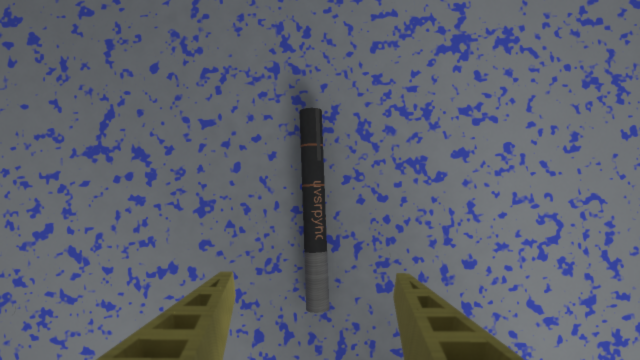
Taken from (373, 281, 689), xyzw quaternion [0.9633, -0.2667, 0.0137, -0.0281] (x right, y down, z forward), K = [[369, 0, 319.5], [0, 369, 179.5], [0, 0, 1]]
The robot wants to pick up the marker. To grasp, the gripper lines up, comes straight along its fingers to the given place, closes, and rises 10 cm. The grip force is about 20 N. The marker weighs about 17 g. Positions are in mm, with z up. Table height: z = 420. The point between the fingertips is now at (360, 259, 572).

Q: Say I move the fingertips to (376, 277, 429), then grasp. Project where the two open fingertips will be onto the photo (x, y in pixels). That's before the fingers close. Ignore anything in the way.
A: (286, 204) and (357, 205)

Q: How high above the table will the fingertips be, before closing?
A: 9 mm

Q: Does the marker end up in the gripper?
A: Yes

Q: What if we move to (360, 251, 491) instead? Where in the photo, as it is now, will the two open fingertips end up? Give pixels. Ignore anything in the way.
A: (276, 264) and (370, 265)

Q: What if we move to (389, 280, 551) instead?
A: (287, 183) and (420, 184)

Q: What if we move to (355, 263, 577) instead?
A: (211, 283) and (378, 285)
